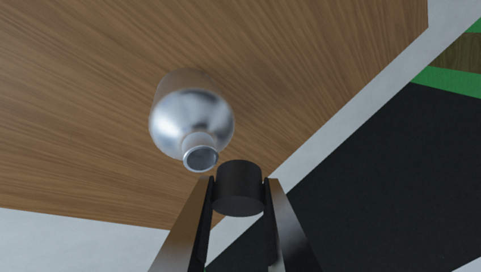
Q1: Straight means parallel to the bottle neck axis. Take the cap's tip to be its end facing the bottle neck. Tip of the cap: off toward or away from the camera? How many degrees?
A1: Toward, 8°

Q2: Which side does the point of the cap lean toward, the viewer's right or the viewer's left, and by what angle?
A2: The viewer's right, 20°

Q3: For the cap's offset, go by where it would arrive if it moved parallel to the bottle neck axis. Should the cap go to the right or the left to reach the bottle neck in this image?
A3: The left

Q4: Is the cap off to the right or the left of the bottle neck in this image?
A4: The right

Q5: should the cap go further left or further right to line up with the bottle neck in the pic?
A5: further left

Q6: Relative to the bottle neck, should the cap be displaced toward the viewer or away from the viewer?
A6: Toward the viewer

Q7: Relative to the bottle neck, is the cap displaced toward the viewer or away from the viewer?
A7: Away from the viewer

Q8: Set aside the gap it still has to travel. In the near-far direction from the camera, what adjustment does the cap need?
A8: Move it nearer the camera.
